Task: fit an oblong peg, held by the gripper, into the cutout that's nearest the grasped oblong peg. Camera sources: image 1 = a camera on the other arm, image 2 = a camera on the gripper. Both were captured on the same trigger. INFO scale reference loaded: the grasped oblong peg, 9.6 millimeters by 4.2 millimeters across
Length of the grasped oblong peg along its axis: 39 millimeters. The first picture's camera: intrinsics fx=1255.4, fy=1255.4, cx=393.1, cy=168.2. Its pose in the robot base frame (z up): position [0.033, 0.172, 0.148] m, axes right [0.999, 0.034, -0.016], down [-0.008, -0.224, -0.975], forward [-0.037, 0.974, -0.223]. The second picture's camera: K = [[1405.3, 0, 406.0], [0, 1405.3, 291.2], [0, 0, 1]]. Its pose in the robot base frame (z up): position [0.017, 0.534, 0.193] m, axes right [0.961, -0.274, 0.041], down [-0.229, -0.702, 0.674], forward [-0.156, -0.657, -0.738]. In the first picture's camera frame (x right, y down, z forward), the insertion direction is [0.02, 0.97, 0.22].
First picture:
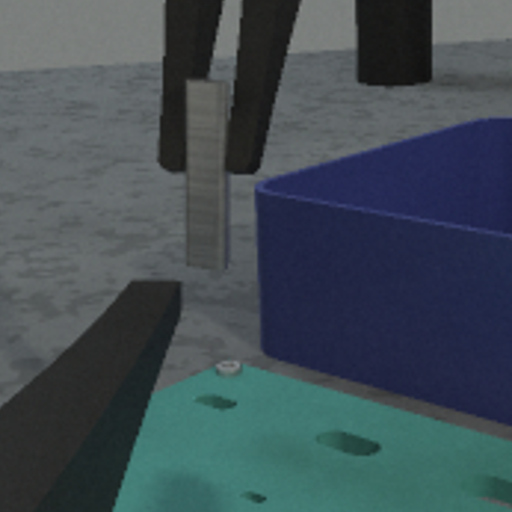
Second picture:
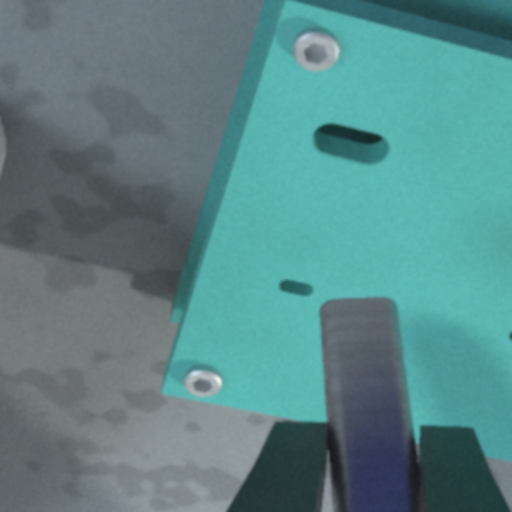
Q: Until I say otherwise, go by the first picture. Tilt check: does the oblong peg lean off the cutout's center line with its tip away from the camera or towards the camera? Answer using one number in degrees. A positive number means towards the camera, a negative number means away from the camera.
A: -1

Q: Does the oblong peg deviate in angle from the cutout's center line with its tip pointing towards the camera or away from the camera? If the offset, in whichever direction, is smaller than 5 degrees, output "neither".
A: neither

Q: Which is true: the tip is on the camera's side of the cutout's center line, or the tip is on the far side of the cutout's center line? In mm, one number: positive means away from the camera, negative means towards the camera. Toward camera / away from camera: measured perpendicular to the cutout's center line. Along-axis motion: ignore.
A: -1.8

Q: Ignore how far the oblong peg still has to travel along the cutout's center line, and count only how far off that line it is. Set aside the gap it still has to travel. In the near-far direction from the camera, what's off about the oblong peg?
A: It's too near the camera.

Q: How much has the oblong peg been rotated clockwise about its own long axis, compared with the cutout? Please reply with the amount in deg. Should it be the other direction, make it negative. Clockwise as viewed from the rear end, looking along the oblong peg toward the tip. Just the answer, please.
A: -16

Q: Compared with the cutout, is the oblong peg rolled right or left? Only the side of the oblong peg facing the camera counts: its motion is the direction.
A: right
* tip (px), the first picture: [207, 266]
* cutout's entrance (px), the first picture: [215, 401]
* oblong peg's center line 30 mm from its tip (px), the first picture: [207, 125]
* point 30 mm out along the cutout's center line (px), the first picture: [208, 268]
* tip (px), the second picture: [358, 310]
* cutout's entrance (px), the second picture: [350, 144]
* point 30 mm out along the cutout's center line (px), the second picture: [353, 293]
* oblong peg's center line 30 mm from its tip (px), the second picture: [378, 503]
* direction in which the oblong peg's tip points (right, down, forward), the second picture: [-0.09, -0.66, 0.74]
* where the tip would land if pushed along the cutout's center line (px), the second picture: [355, 154]
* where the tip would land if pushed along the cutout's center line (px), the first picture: [214, 404]
